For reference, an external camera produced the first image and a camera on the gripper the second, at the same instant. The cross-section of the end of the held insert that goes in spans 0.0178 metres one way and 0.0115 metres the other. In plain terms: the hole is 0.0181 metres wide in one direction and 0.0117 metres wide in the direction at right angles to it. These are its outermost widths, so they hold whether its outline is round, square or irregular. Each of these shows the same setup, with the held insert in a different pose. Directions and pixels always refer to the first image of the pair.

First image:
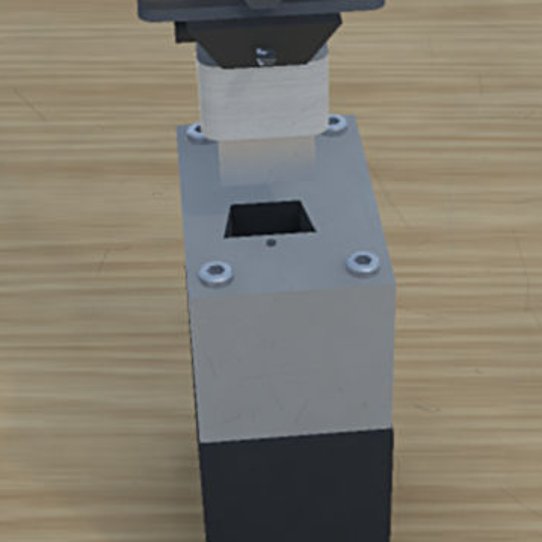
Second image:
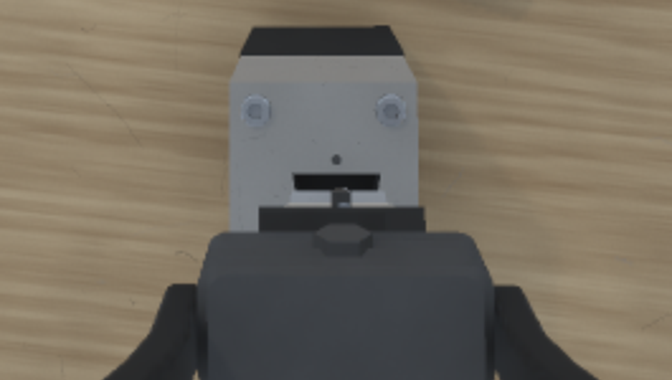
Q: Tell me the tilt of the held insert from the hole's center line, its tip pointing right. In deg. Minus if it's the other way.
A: 0
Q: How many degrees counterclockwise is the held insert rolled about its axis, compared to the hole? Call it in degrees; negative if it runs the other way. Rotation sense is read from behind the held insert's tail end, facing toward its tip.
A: 0
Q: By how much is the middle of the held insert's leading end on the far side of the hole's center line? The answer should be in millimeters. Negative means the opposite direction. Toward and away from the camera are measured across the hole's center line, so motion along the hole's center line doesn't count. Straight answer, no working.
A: 0.0
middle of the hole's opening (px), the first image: x=267, y=218
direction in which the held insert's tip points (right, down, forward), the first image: [0.01, 0.74, 0.67]

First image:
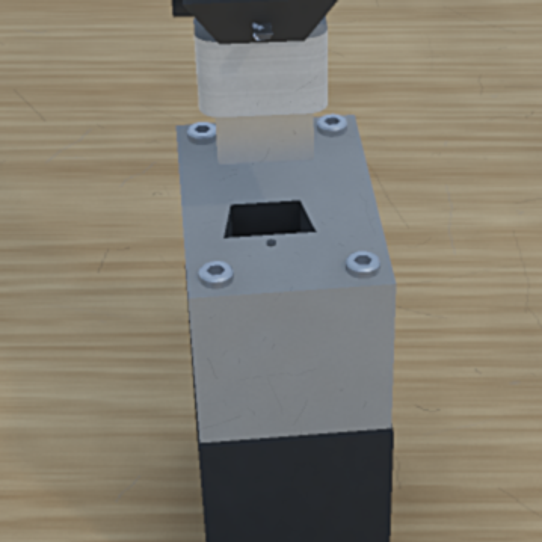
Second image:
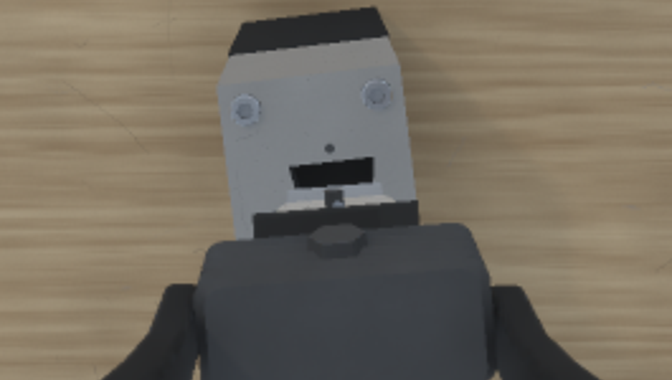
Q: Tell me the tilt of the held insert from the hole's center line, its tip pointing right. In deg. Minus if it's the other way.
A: 0
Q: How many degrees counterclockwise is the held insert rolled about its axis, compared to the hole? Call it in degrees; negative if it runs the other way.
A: -2
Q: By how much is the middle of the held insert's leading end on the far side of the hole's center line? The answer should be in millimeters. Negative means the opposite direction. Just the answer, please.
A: 0.0
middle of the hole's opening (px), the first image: x=267, y=218
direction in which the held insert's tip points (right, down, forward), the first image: [0.01, 0.74, 0.67]

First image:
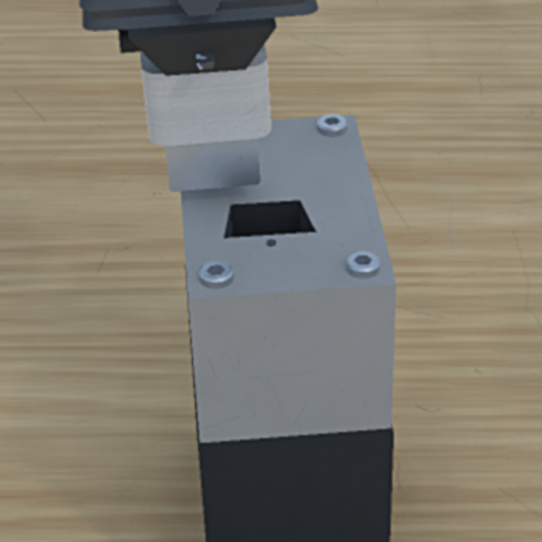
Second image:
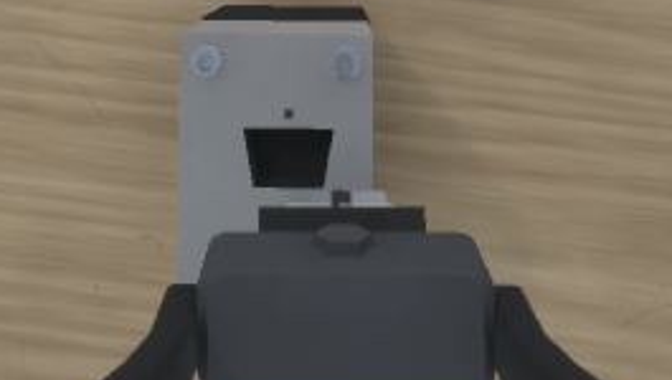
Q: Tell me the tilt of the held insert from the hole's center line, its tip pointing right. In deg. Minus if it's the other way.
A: 1
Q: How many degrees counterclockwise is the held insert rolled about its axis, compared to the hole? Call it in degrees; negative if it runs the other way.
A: 1
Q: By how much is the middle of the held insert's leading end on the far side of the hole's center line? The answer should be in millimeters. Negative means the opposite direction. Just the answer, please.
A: 10.3
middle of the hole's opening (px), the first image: x=267, y=218
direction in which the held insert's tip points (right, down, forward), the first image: [0.03, 0.77, 0.64]

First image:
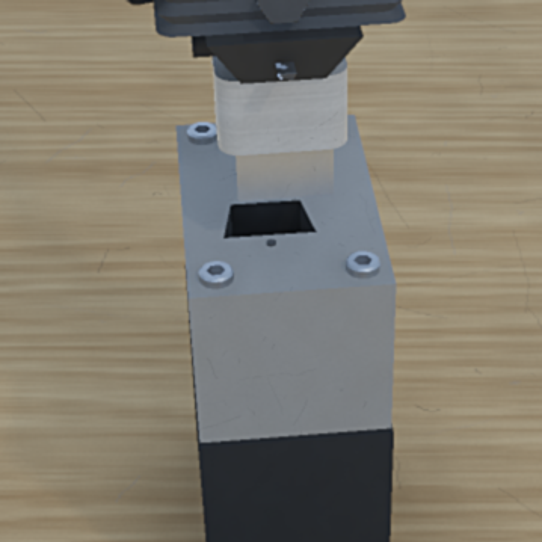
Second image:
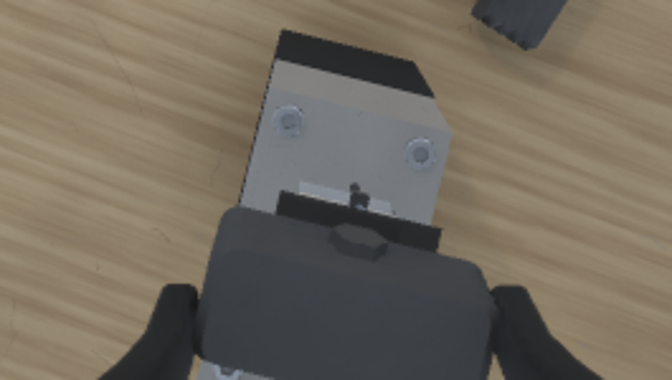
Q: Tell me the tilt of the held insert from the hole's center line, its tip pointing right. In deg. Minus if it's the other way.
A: 0
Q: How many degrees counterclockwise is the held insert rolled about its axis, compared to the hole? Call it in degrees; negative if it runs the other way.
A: 1
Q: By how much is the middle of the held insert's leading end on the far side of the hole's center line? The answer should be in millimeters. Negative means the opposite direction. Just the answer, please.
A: -4.6
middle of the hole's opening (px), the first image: x=267, y=218
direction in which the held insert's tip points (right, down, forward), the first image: [0.01, 0.74, 0.67]
